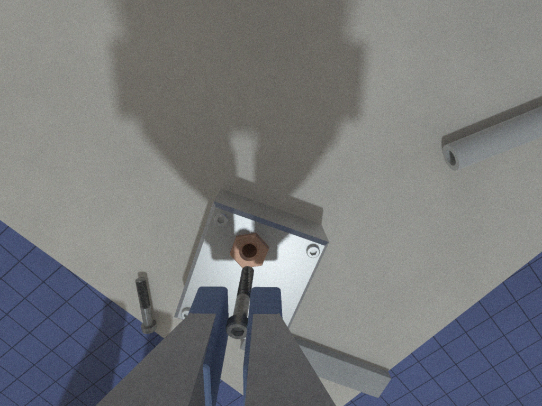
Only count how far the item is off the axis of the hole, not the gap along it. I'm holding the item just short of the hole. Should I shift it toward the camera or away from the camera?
I should shift it toward the camera.

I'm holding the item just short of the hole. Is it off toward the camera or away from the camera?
It's off away from the camera.

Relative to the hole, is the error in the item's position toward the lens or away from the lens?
Away from the lens

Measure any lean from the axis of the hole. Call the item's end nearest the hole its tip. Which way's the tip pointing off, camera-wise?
Toward the camera.

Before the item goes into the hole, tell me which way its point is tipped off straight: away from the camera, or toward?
Toward
